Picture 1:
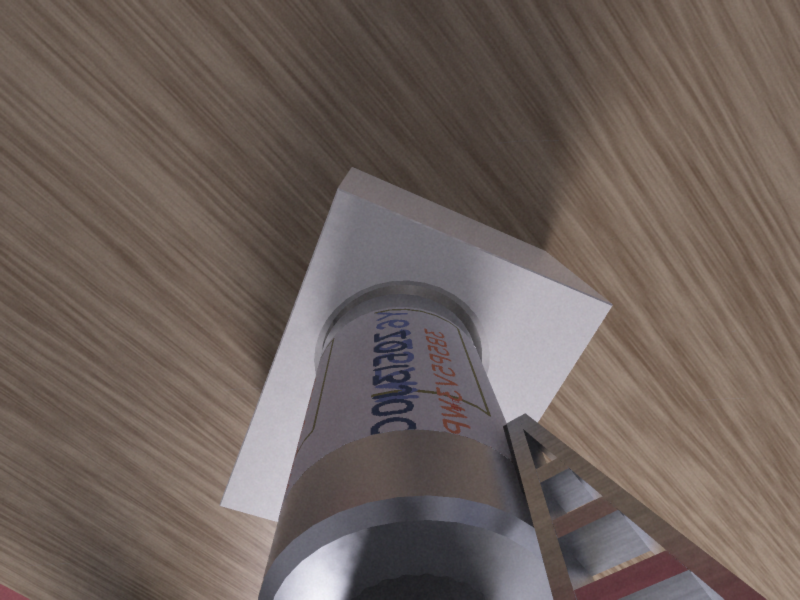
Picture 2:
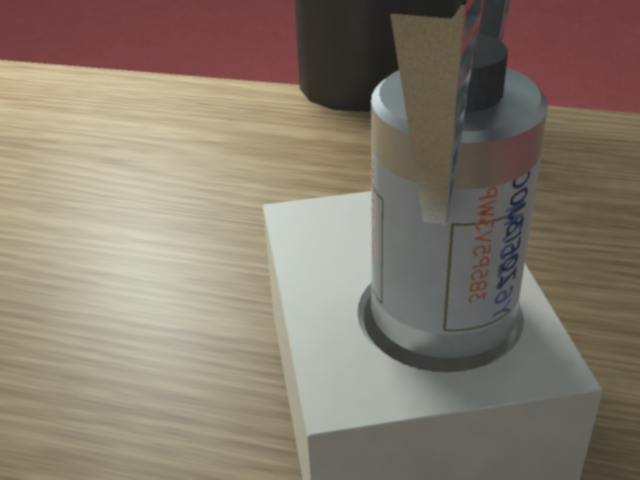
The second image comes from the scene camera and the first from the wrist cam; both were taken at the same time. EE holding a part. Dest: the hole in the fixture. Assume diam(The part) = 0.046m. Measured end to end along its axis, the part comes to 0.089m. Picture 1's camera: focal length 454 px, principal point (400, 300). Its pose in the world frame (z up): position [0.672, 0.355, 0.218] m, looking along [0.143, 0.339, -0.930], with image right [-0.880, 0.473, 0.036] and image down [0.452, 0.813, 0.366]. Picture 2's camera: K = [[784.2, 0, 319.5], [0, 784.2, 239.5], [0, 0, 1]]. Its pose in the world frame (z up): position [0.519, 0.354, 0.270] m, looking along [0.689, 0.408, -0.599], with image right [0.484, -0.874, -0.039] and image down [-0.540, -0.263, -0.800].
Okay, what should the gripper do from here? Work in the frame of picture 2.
It's lined up and straight, so slide it straight in.
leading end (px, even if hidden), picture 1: (398, 362)
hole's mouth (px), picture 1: (402, 363)
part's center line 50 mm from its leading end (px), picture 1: (407, 487)
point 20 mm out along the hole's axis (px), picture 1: (405, 401)
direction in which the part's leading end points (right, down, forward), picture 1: [-0.04, -0.37, 0.93]
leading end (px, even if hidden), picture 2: (442, 311)
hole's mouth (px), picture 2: (439, 312)
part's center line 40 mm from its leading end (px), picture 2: (450, 208)
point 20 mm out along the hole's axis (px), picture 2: (442, 263)
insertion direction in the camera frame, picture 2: [0.04, 0.80, 0.60]
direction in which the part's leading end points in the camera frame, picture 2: [0.04, 0.80, 0.60]
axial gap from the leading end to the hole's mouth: 0 mm
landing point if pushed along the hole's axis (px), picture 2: (442, 311)
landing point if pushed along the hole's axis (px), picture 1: (398, 362)
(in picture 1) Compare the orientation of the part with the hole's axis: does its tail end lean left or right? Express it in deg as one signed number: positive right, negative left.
0
